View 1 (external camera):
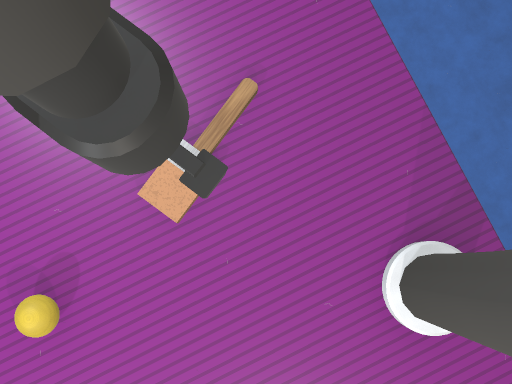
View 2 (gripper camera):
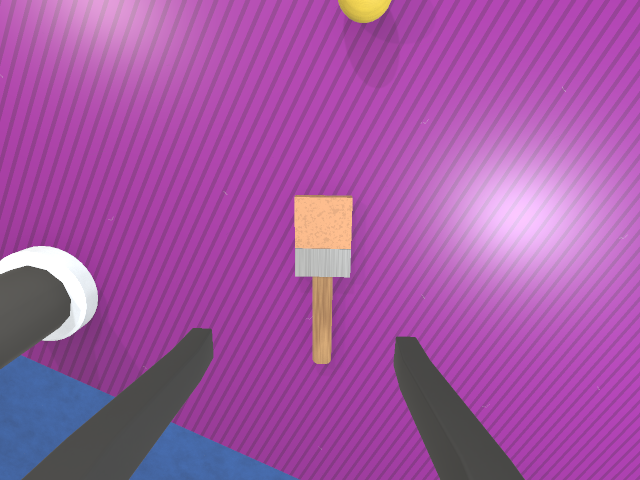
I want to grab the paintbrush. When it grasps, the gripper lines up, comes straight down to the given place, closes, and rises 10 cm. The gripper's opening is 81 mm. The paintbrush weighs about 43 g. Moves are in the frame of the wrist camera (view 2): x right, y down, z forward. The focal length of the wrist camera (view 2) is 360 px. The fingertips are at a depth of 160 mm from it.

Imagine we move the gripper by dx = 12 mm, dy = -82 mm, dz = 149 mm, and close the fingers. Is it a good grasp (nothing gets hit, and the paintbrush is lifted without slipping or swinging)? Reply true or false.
true
